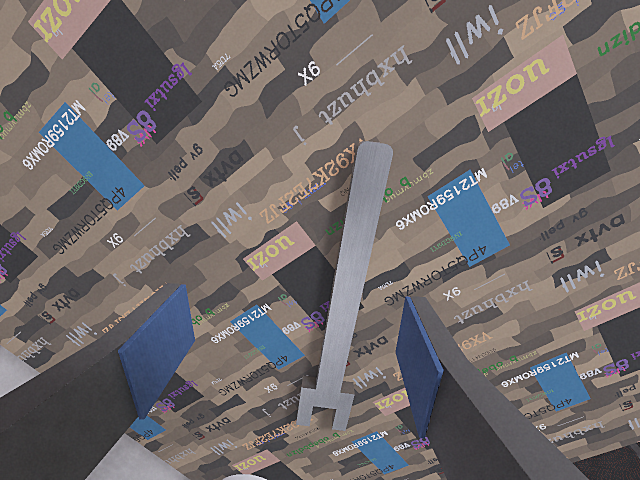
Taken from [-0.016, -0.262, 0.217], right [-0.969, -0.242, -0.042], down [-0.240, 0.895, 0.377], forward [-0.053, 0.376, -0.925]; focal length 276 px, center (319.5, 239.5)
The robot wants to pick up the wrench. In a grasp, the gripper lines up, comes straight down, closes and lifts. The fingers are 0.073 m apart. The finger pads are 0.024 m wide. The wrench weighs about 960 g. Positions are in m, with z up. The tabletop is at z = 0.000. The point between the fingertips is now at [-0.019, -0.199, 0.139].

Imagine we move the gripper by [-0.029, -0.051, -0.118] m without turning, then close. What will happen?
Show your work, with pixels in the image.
Open fingertips: [320, 156] and [427, 160]
Their height above the table: 0.020 m
Way in: clear.
Between the pads: nothing. They close 0.006 m short of it.
Answer: The fingers miss it, and close on air.

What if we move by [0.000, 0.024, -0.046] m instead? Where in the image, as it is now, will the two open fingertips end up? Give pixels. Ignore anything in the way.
[228, 296] and [364, 304]

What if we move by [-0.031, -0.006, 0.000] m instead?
[279, 320] and [491, 332]

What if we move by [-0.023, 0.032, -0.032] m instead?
[262, 333] and [407, 342]

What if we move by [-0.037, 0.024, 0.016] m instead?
[273, 422] and [492, 436]
